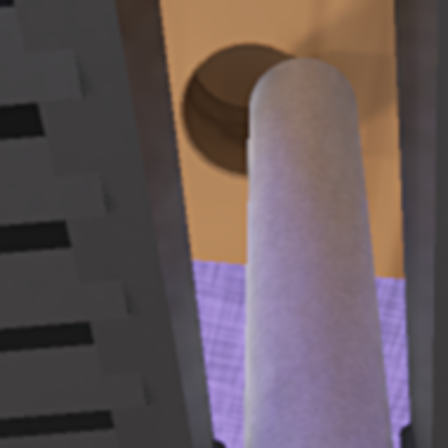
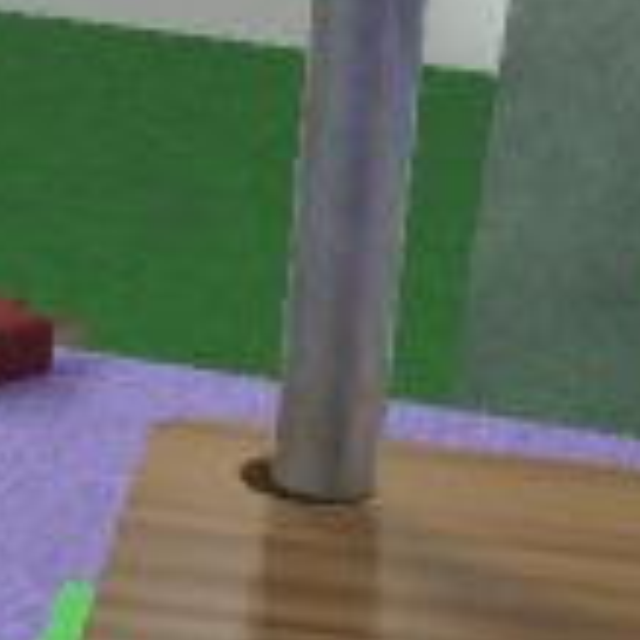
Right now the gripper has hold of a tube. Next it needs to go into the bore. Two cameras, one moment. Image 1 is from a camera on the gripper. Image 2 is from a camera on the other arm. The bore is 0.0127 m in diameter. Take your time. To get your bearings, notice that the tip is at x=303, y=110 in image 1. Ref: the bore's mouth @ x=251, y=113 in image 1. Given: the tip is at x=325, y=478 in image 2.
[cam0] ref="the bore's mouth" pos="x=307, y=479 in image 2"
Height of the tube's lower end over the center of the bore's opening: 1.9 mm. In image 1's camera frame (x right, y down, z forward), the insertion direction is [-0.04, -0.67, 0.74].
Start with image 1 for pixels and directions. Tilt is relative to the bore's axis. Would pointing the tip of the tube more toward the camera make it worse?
Yes
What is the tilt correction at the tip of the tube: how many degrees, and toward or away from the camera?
2° away from the camera
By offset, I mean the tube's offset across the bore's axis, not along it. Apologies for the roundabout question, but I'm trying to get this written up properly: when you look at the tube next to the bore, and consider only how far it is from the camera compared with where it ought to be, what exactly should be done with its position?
Move it farther from the camera
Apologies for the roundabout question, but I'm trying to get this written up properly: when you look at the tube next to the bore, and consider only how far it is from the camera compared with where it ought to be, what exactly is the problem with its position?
It's too close to the camera
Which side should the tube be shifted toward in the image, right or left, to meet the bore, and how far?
Left, 4.8 mm
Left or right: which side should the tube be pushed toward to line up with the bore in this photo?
left
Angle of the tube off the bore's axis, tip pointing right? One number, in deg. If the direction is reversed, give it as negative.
1
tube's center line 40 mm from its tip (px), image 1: x=314, y=367
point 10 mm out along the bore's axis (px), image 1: x=252, y=161
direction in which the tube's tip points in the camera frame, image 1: [-0.02, -0.69, 0.72]
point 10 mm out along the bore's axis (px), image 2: x=320, y=377
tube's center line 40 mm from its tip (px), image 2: x=365, y=38
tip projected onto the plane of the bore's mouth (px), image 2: x=322, y=498
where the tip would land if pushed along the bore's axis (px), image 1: x=302, y=101
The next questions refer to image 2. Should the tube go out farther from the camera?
Yes
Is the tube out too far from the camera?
No
